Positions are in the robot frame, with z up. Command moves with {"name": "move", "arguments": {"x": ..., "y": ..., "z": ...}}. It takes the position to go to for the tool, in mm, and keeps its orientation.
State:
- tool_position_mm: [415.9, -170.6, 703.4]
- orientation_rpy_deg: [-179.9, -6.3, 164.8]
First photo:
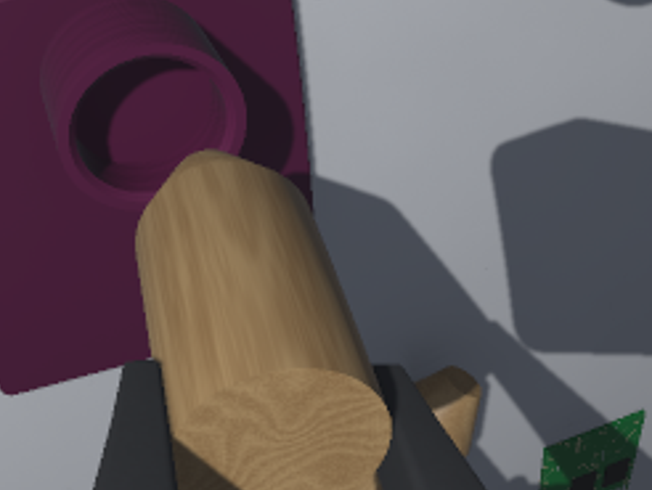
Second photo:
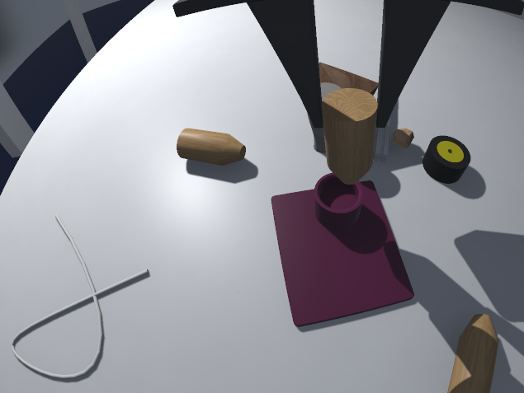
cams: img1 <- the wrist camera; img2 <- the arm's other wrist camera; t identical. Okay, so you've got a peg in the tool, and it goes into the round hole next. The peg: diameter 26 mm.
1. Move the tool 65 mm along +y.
{"name": "move", "arguments": {"x": 415.9, "y": -105.6, "z": 703.4}}
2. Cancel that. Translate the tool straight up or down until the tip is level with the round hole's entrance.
{"name": "move", "arguments": {"x": 415.9, "y": -170.6, "z": 687.3}}
